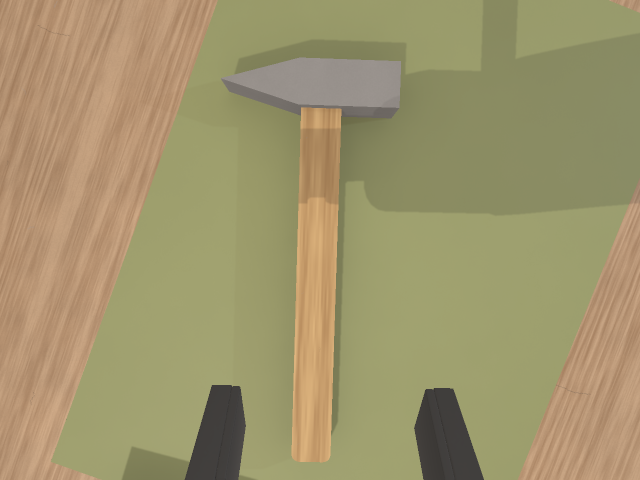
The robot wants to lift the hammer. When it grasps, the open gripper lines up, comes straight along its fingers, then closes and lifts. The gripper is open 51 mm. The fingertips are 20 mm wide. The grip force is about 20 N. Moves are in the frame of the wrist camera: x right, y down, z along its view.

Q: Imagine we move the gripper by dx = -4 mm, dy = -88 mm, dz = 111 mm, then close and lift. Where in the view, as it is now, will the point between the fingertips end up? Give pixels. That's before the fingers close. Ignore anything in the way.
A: (319, 167)

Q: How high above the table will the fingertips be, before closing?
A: 10 mm

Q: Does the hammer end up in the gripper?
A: Yes

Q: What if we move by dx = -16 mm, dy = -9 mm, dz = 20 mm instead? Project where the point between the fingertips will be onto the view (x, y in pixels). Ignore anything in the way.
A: (283, 356)

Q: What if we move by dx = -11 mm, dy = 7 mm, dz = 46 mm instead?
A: (300, 381)

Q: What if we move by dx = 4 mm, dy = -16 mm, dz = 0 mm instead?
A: (345, 352)

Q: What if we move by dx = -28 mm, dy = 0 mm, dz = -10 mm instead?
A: (228, 421)
